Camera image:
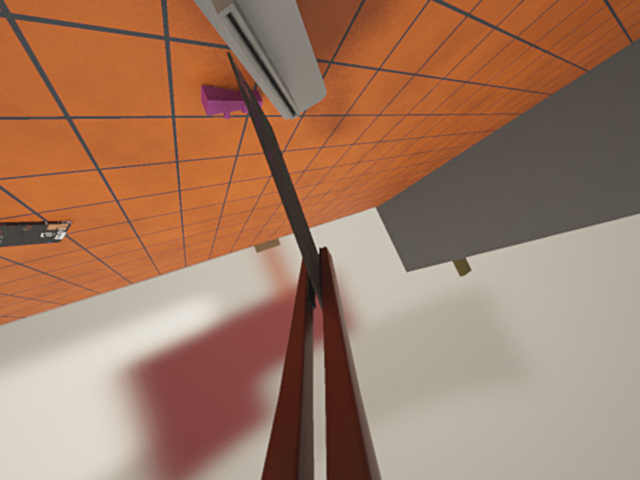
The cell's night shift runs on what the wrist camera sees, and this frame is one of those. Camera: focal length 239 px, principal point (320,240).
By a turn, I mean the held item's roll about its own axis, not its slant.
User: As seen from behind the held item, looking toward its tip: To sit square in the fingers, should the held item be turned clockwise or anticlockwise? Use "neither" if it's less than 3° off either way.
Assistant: Anticlockwise
